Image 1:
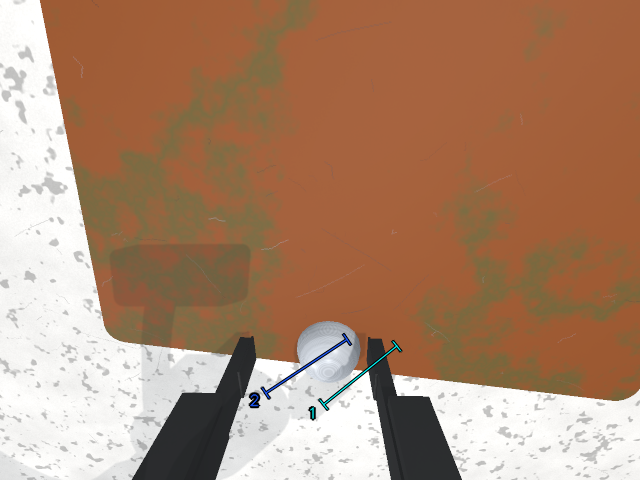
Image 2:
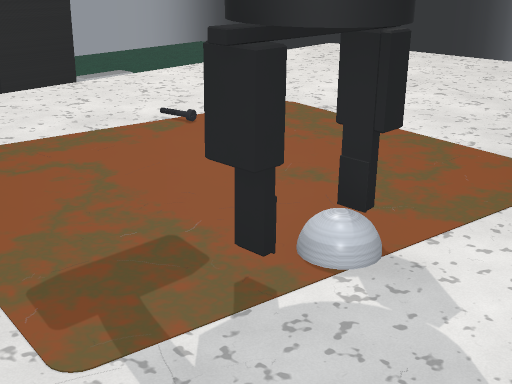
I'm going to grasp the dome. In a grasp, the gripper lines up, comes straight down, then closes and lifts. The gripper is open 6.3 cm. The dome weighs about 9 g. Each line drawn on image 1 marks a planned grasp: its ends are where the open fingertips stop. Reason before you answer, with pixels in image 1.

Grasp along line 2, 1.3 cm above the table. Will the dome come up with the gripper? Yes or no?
Open fingertips: (265, 393) and (347, 339)
Way in: clear.
The fingers overlap it by 0.6 cm from their tips.
They meet a corner or a slope.
That's too steep for friction to hold.
Answer: No
